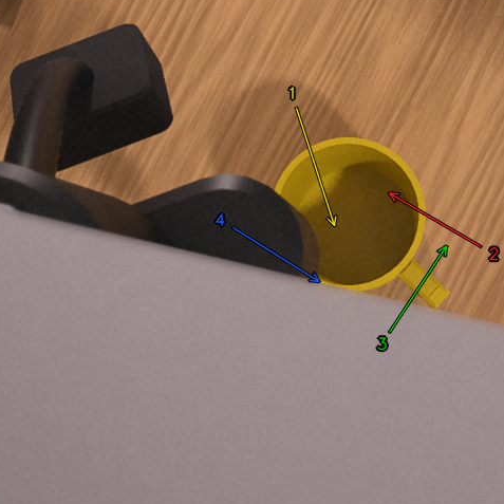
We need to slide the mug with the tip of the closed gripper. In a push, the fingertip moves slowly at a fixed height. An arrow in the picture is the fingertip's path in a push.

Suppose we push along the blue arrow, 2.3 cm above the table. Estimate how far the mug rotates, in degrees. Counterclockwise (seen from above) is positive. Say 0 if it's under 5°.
32
